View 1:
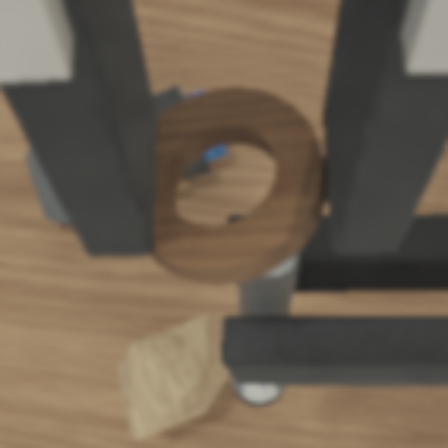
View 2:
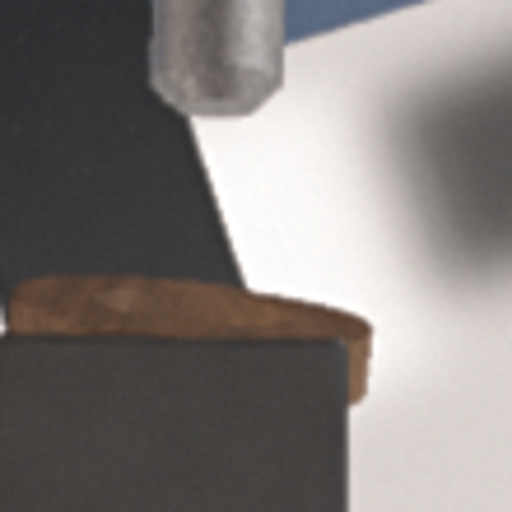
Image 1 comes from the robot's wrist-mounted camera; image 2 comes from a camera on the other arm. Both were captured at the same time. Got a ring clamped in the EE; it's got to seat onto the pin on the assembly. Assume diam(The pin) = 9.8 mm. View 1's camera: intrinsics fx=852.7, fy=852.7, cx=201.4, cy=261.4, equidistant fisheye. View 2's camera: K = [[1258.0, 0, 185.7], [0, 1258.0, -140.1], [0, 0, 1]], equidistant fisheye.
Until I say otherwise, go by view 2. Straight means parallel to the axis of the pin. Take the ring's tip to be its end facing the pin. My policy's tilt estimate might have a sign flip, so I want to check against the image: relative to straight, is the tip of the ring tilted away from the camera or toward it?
The tip is tilted toward the camera.
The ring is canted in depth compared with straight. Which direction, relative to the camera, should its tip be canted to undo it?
Away from the camera
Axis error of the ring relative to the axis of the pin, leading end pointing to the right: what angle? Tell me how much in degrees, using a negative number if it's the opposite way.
5
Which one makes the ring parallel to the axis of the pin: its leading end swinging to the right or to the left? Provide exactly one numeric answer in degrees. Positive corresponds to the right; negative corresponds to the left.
-5
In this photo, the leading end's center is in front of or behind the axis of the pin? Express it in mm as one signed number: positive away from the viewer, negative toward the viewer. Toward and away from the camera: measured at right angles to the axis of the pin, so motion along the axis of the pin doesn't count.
5.7
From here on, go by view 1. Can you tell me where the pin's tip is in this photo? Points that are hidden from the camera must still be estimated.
[269, 241]
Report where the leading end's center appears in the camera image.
[228, 192]
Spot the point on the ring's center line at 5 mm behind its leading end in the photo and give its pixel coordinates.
[219, 173]
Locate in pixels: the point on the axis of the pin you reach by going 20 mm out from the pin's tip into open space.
[272, 186]
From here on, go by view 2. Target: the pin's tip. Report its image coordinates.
[217, 110]
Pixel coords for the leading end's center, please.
[193, 306]
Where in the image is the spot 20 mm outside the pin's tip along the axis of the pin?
[214, 386]
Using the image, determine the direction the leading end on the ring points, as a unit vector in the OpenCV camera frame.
[0.10, -0.98, 0.19]
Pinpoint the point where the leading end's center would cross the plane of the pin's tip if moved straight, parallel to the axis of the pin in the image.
[196, 127]
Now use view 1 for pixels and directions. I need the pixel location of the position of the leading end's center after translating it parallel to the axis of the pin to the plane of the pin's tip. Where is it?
[230, 229]
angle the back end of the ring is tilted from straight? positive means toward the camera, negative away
-6°
